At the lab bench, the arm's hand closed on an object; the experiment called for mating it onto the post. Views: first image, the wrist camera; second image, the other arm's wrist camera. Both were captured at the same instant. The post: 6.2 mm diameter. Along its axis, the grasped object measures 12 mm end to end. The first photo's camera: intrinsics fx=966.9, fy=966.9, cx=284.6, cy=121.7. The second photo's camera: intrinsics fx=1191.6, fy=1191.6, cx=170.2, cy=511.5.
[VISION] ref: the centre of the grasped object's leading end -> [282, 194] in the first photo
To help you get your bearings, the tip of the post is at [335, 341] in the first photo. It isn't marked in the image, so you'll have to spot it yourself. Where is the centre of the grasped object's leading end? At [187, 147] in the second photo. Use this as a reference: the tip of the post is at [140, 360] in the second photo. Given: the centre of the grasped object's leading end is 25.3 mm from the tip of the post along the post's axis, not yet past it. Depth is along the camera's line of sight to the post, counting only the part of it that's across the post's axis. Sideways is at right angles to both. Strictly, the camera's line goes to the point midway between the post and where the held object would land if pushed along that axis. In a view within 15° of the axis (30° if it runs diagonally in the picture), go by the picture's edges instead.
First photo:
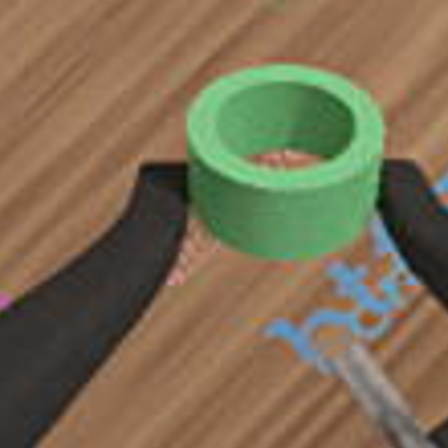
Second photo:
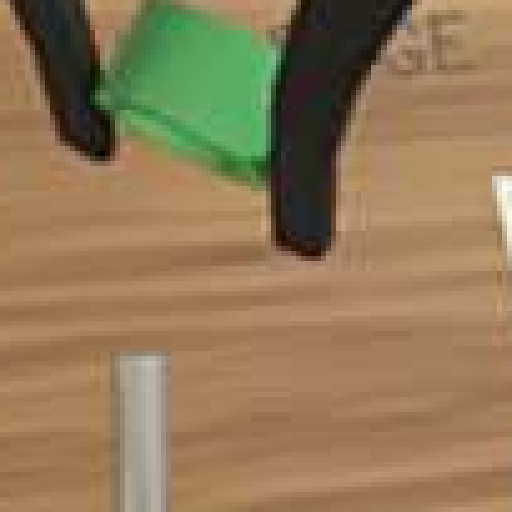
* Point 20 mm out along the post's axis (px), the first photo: [270, 254]
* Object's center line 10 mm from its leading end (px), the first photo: [285, 135]
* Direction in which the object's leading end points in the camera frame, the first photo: [-0.03, 0.78, 0.63]
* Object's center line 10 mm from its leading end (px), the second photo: [225, 67]
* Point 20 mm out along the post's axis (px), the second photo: [138, 187]
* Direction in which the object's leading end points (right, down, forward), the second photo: [-0.44, 0.88, 0.16]
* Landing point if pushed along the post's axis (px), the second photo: [190, 362]
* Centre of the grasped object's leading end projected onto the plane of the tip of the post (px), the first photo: [362, 308]
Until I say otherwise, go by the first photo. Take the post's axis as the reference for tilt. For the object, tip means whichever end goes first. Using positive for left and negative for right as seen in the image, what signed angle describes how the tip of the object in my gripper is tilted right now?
26°
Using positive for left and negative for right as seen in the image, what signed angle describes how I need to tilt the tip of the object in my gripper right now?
-26°
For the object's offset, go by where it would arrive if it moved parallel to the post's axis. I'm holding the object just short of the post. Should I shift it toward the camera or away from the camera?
I should shift it toward the camera.
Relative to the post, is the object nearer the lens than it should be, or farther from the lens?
Farther
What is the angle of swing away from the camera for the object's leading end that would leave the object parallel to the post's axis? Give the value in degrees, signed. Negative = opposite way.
-13
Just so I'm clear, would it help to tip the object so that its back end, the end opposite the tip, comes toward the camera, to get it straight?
No
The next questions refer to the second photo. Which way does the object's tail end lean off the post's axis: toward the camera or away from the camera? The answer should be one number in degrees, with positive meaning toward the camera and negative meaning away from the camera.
11
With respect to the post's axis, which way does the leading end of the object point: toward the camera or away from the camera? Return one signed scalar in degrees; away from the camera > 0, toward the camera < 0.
11
